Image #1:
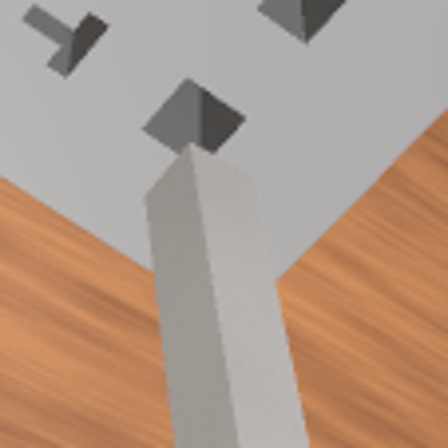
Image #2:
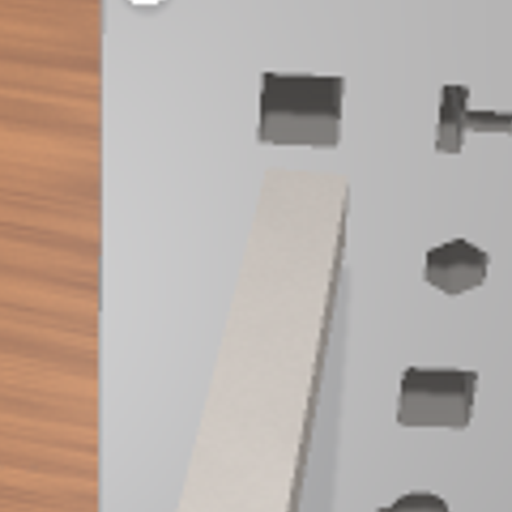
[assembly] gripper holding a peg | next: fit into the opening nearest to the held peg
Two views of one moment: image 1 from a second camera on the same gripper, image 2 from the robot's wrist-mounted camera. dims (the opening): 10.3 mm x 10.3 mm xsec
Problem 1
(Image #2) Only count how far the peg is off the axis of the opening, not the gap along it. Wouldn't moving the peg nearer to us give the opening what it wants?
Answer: Yes
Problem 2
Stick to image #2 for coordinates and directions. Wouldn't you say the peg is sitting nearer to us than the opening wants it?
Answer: No
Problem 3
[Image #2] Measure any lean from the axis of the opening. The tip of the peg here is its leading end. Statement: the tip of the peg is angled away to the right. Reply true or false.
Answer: true
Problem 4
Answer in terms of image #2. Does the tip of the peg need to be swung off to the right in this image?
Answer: No.
